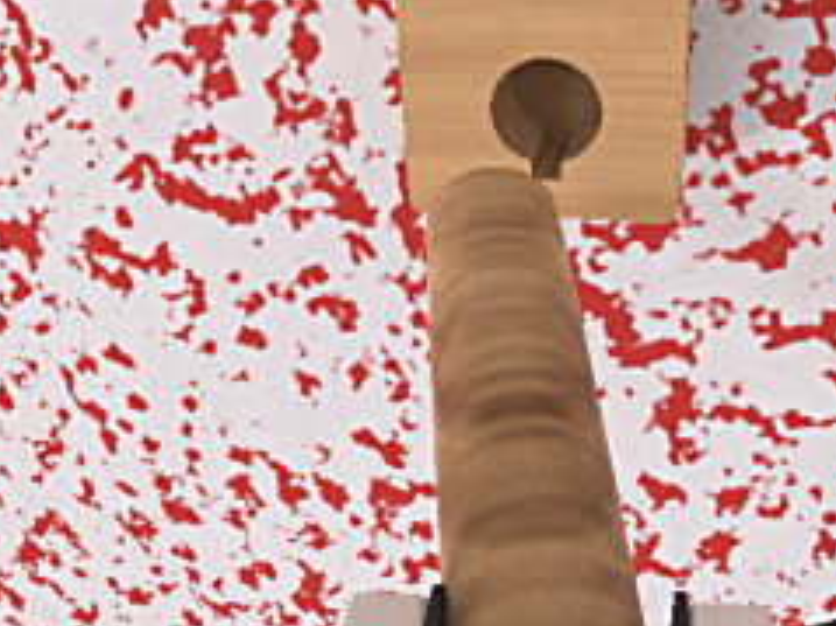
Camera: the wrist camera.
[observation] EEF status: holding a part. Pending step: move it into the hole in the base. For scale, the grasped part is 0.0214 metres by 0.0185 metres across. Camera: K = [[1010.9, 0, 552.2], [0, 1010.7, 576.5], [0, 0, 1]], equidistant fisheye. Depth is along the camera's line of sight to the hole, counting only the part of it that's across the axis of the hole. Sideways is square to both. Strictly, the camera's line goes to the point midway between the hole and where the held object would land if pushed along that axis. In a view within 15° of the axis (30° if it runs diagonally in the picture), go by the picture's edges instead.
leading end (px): [492, 224]
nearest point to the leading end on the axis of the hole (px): [504, 183]

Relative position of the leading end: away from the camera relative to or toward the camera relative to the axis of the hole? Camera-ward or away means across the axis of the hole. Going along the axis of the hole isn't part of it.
away

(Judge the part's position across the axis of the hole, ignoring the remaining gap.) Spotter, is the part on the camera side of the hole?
No
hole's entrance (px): [545, 111]
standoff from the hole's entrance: 36.9 mm

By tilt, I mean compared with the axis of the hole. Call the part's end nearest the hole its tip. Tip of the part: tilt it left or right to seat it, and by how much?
Right by 18°
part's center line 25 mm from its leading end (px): [506, 338]

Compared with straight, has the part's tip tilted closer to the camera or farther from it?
Closer to the camera.
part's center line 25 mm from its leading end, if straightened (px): [451, 303]
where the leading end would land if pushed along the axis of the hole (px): [535, 145]
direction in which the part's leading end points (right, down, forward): [-0.11, -0.80, 0.59]
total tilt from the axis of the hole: 19 degrees
